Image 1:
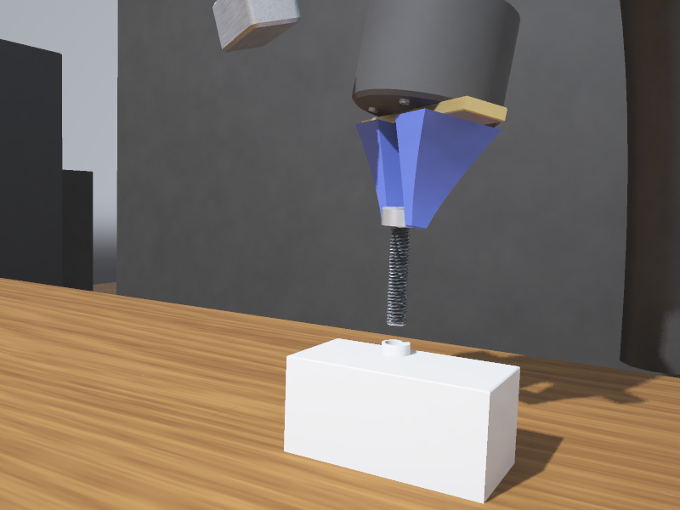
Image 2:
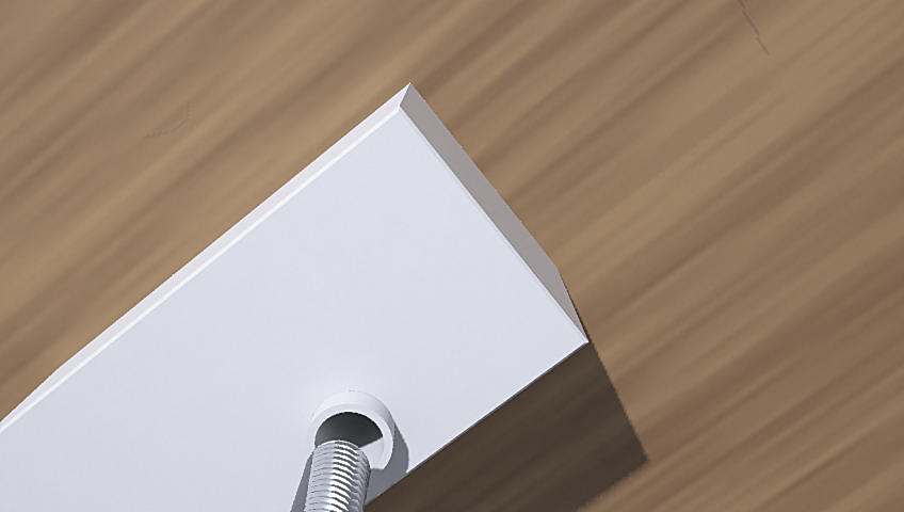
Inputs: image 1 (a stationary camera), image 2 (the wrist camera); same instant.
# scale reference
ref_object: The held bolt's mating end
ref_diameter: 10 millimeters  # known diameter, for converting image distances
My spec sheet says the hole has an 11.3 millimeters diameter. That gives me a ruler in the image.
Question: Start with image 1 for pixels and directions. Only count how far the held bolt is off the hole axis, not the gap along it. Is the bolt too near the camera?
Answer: Yes
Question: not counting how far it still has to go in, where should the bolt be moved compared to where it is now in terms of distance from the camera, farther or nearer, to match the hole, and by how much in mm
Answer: farther, 0.9 mm
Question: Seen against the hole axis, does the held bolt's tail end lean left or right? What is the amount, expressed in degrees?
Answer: 0 deg
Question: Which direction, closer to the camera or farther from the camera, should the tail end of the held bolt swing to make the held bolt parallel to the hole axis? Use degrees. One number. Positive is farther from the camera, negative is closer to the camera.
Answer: 0
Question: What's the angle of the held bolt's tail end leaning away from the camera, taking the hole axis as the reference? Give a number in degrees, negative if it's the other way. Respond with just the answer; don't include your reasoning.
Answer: 0
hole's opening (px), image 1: (396, 342)
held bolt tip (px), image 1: (396, 324)
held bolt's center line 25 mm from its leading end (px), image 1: (398, 273)
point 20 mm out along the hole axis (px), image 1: (397, 302)
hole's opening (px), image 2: (349, 443)
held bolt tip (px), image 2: (338, 468)
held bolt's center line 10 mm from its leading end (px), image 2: (330, 501)
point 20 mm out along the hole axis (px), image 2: (335, 507)
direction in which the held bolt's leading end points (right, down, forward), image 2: [0.00, -0.25, 0.97]
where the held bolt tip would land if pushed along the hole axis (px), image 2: (345, 440)
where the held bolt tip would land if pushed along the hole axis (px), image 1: (395, 343)
